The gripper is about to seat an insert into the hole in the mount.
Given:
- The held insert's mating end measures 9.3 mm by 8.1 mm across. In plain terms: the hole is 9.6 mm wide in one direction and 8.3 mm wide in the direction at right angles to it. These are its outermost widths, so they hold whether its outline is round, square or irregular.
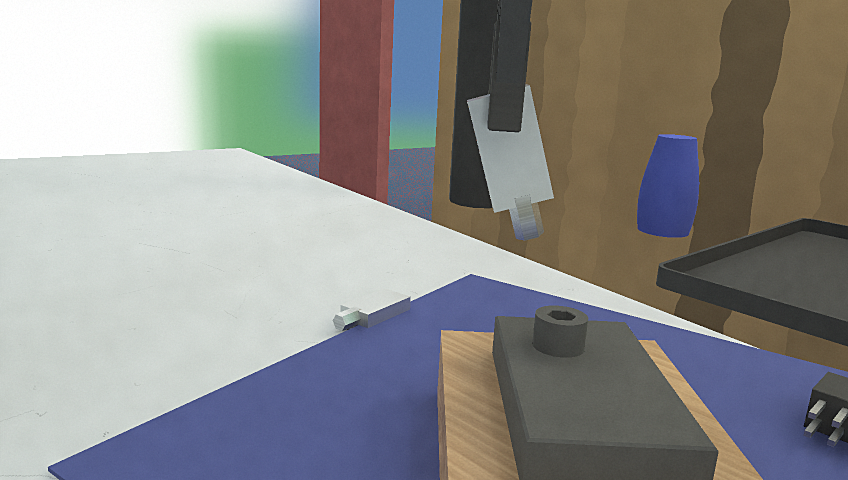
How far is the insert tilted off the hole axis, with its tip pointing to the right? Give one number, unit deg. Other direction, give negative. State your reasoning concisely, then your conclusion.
Tip at x=530, y=235
30 mm back along its center line: x=509, y=146
If it were straight, that would be at x=539, y=143
The difference has a component of 28.6 px to the left
At about 3.23 px/mm, that's 28.6 / 3.23 = 8.9 mm
Its back end leans asin(8.9 / 30) = 17° that way, so its tip points to the right
Answer: +17
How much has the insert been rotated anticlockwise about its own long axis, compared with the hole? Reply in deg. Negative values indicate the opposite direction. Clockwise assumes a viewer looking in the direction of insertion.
-1
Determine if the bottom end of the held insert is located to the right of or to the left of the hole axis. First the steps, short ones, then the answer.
Tip at x=530, y=235, hole at x=561, y=315
Gap along the axis ≈ 26.5 mm
Pushed straight in, it lands at x=522, y=311
Its miss has a component of 39.1 px to the left
Scale that way ≈ 3.04 px/mm
Offset = 39.1 / 3.04 = 12.9 mm
Answer: left
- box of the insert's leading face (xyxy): [517, 231, 542, 240]
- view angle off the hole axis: 69°
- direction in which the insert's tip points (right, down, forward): [0.26, 0.93, 0.27]
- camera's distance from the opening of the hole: 23.1 cm
